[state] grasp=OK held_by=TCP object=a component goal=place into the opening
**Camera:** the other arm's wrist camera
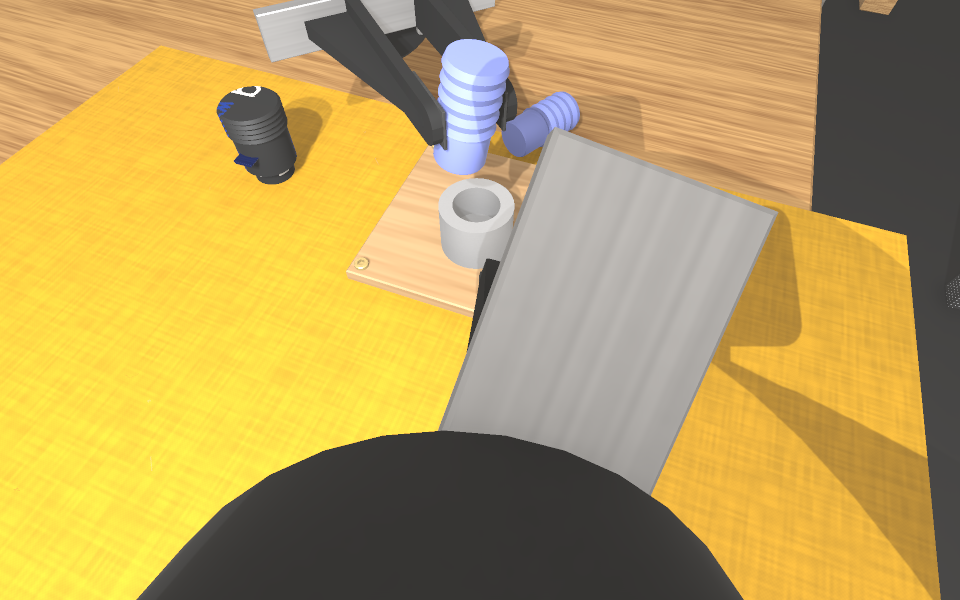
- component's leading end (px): [459, 157]
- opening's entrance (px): [476, 204]
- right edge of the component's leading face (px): [484, 160]
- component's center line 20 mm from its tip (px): [467, 113]
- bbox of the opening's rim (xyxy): [452, 187, 500, 222]
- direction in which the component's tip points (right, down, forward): [-0.17, 0.56, 0.81]

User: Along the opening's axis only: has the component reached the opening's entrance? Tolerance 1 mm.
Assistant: no
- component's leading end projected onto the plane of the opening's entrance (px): [461, 213]
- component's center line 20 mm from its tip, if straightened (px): [458, 113]

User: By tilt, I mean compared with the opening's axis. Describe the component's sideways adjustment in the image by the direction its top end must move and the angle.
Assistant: Left, 9°

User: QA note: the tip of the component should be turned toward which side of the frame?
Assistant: Right

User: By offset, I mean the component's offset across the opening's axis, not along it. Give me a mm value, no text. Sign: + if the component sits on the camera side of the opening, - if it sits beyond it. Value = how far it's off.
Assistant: 5.4
